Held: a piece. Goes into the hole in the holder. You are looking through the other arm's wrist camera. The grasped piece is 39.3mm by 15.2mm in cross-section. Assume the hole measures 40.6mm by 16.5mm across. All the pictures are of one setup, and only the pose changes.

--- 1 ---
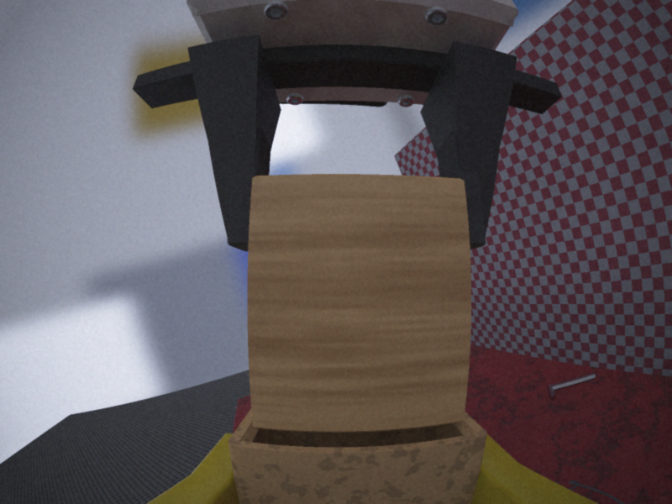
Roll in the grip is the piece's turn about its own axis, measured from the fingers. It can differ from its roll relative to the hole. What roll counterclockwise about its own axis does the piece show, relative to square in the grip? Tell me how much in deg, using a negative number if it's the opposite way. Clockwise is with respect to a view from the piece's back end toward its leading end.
0
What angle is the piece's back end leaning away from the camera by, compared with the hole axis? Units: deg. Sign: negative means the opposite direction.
0
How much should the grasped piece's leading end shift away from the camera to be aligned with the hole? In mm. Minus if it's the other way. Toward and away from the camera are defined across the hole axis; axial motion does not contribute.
0
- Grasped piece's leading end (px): x=358, y=416
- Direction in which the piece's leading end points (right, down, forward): [0.00, 0.99, -0.11]

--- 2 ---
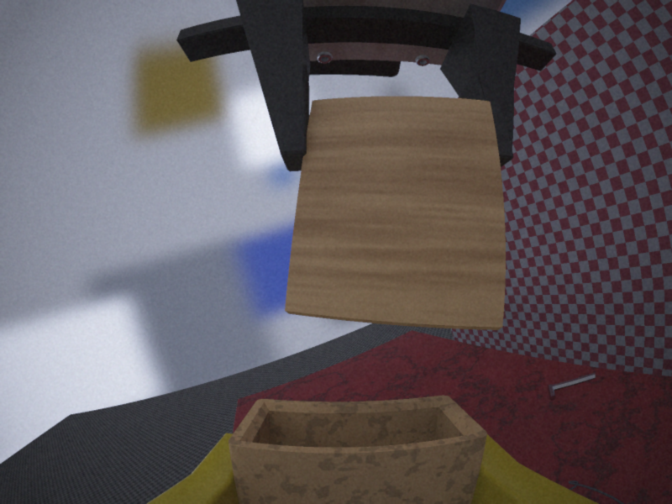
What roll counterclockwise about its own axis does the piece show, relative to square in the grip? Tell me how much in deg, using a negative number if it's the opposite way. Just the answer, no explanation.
-13
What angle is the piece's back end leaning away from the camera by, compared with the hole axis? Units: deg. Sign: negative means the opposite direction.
3
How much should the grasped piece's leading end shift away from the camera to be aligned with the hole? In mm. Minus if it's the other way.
-1
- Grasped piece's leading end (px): x=393, y=321
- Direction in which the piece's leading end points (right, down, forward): [-0.09, 0.99, -0.15]

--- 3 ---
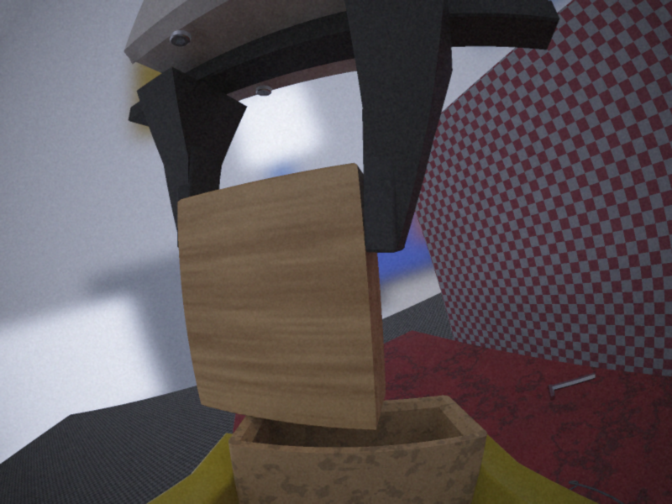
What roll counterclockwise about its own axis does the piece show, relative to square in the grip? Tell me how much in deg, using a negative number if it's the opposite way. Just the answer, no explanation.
6
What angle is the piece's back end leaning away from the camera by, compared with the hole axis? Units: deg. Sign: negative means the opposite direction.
-5
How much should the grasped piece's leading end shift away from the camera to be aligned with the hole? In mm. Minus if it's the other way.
-5
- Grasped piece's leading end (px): x=291, y=405
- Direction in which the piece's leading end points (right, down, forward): [0.08, 1.00, -0.02]

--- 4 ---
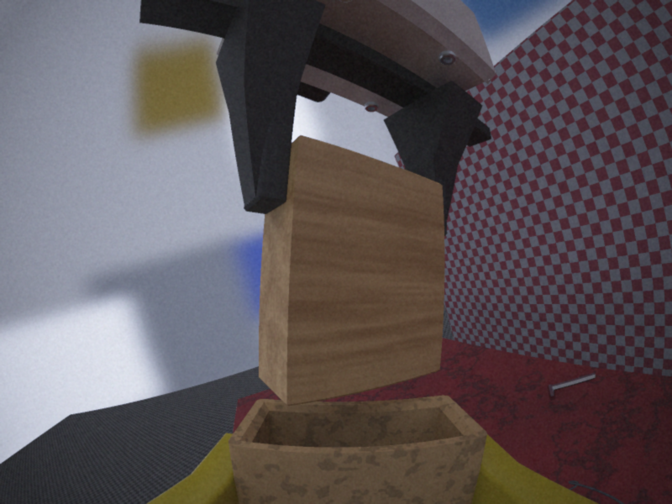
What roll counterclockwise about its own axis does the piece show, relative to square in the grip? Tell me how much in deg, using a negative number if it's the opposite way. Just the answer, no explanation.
0
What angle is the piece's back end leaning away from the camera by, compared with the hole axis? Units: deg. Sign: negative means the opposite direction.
0
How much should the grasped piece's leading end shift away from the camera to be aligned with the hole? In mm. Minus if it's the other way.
-6
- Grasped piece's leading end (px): x=356, y=379
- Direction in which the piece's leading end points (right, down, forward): [-0.04, 0.99, -0.11]

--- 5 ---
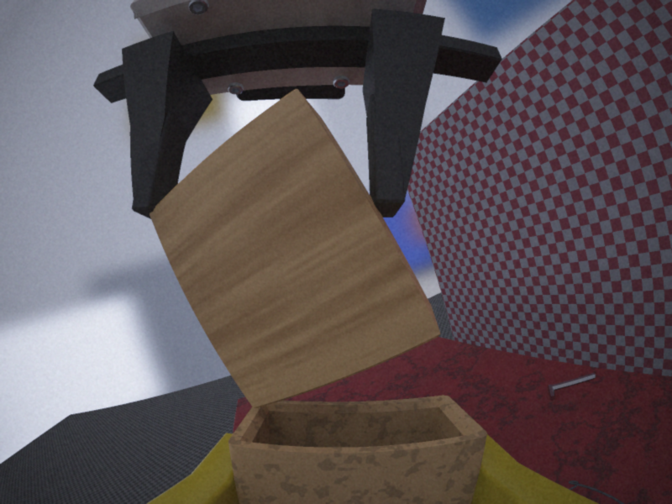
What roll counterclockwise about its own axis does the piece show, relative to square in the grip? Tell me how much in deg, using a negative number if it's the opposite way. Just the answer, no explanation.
-15
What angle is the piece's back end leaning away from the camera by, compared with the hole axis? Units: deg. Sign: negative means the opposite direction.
-7
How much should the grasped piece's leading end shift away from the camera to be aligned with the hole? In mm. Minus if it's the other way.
0
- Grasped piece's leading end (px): x=344, y=363
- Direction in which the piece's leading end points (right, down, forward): [0.50, 0.87, -0.01]

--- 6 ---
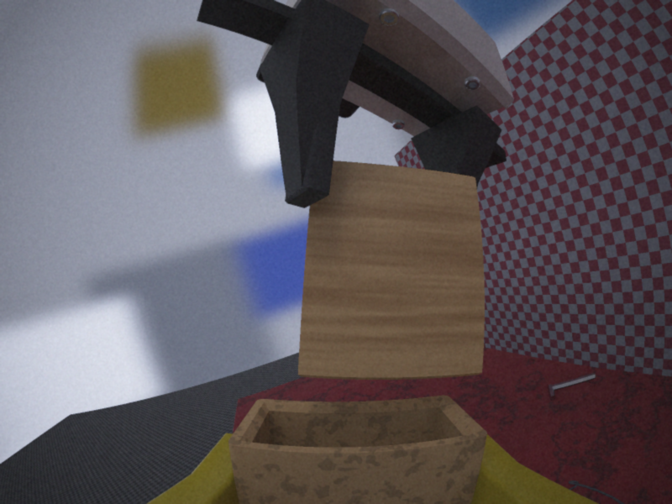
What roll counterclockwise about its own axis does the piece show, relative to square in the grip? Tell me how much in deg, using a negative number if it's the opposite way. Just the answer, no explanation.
-30
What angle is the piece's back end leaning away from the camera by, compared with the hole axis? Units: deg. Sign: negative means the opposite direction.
7
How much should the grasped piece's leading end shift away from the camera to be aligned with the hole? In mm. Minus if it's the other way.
-8
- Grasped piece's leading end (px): x=388, y=373
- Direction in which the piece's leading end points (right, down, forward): [-0.05, 0.97, -0.22]

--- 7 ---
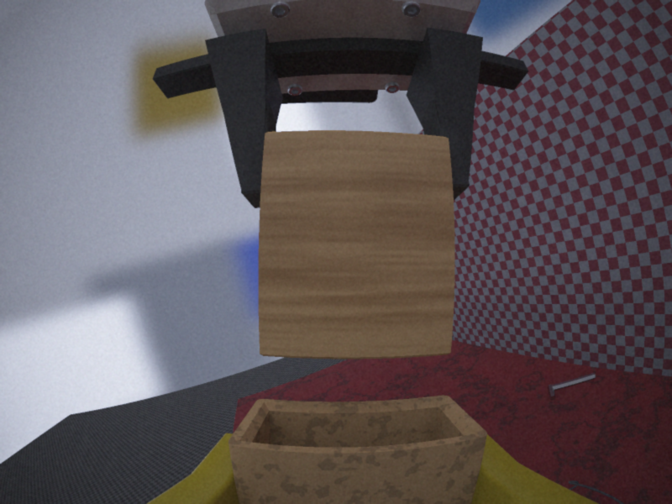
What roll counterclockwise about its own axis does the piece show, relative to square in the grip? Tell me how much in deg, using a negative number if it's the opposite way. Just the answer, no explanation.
0
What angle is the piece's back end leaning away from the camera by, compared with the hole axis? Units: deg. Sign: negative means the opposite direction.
-4
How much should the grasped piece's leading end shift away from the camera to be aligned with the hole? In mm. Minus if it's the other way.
-9
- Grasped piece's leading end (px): x=355, y=348
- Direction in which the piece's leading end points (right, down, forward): [-0.01, 1.00, -0.03]

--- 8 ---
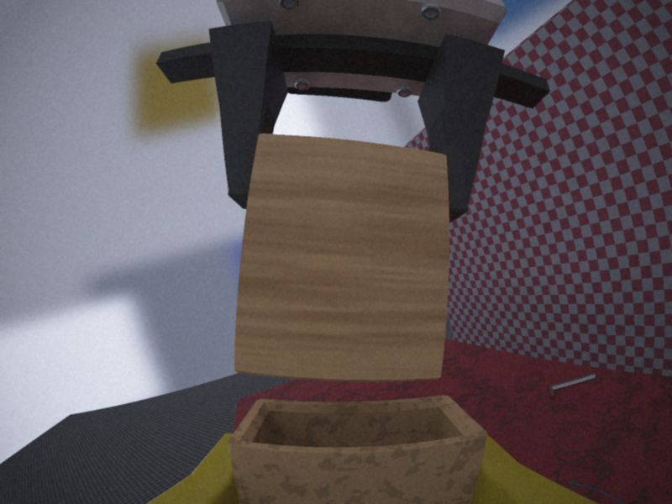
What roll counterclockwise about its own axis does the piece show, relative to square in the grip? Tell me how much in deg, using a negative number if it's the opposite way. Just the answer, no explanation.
5
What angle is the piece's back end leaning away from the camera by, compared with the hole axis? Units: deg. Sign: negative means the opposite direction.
1
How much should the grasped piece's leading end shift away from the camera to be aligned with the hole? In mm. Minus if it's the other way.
-3
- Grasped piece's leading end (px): x=337, y=370
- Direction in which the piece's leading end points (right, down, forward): [-0.07, 0.99, -0.13]
